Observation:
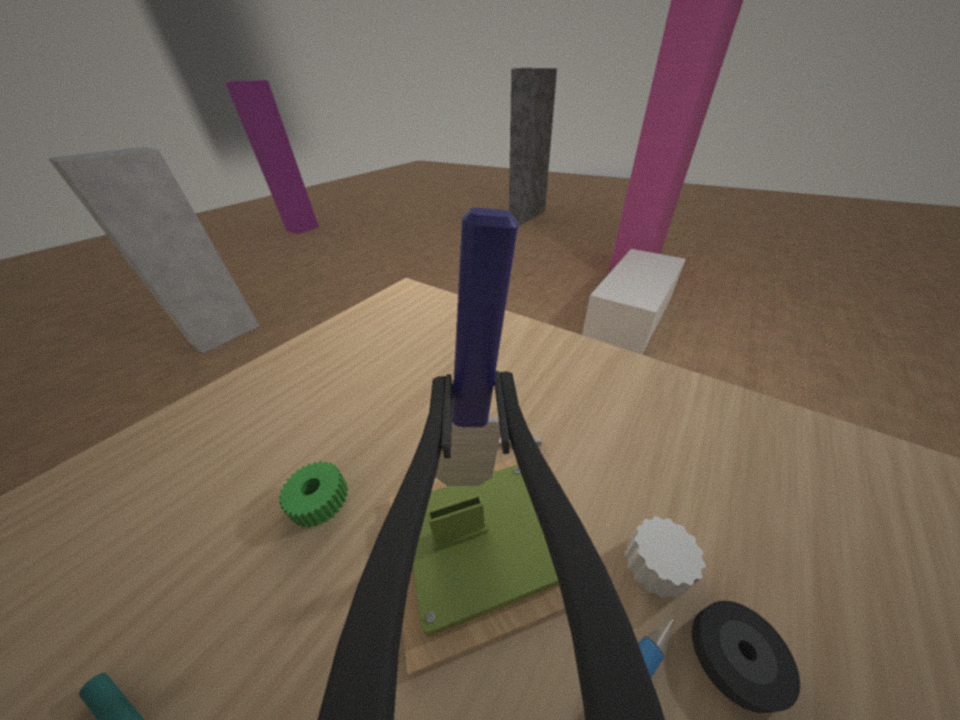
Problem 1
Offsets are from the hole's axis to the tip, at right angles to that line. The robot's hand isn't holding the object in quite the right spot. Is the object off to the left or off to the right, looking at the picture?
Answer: It's off to the right.

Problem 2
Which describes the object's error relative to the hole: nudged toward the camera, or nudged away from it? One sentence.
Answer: It's nudged toward the camera.

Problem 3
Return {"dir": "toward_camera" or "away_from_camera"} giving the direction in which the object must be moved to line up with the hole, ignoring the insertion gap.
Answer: {"dir": "away_from_camera"}

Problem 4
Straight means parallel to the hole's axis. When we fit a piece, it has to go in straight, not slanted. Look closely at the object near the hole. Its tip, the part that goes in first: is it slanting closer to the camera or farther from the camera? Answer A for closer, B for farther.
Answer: A

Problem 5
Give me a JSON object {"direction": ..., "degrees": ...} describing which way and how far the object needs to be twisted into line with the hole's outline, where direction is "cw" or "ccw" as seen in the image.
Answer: {"direction": "ccw", "degrees": 14.7}

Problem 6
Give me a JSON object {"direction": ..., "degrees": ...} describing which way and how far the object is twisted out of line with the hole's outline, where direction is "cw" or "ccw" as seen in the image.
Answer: {"direction": "cw", "degrees": 14.7}

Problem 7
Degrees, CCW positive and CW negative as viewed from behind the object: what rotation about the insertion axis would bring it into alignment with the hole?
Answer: 14.7°

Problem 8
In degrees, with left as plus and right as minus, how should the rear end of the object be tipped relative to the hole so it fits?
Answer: +7.8°

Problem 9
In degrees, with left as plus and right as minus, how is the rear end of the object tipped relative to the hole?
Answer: -7.8°
